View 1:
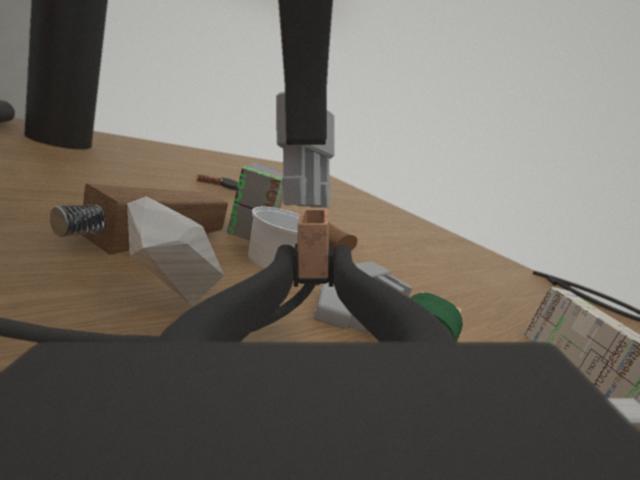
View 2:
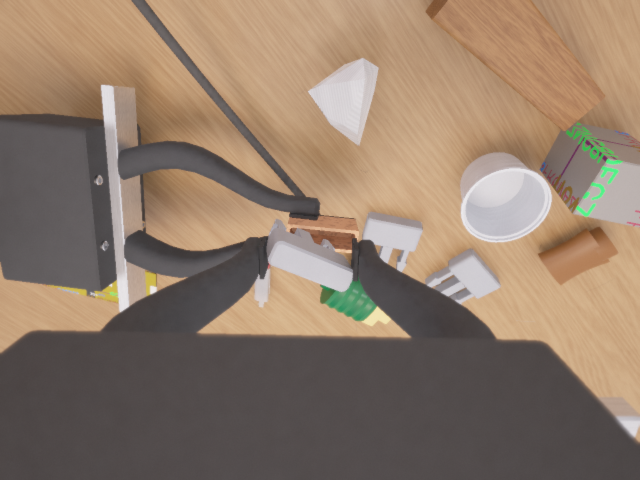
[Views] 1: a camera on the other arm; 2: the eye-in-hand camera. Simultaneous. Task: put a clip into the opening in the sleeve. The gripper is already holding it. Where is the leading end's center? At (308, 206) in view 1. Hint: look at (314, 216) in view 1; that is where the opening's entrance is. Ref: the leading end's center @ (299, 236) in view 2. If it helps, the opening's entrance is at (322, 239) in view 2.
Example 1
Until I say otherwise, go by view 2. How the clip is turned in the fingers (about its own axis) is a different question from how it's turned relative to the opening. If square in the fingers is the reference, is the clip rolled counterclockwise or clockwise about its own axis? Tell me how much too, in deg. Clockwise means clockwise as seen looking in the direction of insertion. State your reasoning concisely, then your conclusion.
Across its leading end, its midline runs from (296, 243) to (303, 229)
Square in the fingers, that would run from (299, 244) to (299, 229)
So it's rolled about 26° clockwise
Final answer: Clockwise, 26°
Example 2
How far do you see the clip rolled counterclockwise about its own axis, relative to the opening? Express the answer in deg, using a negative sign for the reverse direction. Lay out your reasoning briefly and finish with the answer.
Across its leading end, its midline runs from (296, 243) to (303, 229)
Matched to the opening, that would run from (299, 244) to (300, 229)
So it's rolled about 21° clockwise
Final answer: -21
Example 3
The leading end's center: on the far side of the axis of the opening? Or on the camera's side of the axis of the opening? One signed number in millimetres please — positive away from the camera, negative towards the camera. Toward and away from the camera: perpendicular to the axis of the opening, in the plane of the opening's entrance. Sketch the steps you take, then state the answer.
View 2: leading end at (299, 236), opening at (322, 239)
View 1: leading end at (308, 206), opening at (314, 216)
Let g be the gap along the axis, d the offset away from view 2's camera, and s the offset to the right in view 2
s ≈ -11.1 mm
In view 2 it looks -0.9 mm out along the axis: 0.31 g + 0.95 d + 0.08 s = -0.9
In view 1 it looks 3.9 mm out along the axis: 0.98 g - 0.01 d + 0.17 s = 3.9
Solving: g = 5.9 mm, d = -1.9 mm
Final answer: -1.9
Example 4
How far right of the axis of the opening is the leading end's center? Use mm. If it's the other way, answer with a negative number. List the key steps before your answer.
Leading end at (299, 236), opening at (322, 239)
Gap along the axis ≈ 5.9 mm
Pushed straight in, it lands at (300, 233)
Its miss has a component of 22.2 px left
Scale that way ≈ 2.0 px/mm
Offset = 22.2 / 2.0 = 11.1 mm
Final answer: -11.1
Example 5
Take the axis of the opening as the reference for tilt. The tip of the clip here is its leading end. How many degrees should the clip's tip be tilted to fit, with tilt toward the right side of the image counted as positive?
11°
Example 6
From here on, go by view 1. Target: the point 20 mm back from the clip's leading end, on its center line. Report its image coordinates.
(307, 154)
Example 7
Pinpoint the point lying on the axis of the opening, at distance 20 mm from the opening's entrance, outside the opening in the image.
(313, 168)
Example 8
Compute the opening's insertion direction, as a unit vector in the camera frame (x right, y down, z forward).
[0.00, 0.96, 0.26]
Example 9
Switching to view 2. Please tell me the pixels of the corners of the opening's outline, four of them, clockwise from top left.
(290, 227), (355, 233), (353, 250), (288, 244)
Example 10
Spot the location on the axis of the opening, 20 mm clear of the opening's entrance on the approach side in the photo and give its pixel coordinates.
(321, 252)
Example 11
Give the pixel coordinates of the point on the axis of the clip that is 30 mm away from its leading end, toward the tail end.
(309, 259)
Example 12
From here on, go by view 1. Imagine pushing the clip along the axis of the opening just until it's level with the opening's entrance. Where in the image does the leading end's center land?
(308, 220)
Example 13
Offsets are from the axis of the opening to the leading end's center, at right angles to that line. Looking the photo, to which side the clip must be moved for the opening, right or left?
Right
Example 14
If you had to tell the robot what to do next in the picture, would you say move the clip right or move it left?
I'd say move it right.
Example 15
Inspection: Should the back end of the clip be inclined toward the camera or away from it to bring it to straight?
The back end should be inclined 11° toward the camera.
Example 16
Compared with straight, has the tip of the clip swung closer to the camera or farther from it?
closer
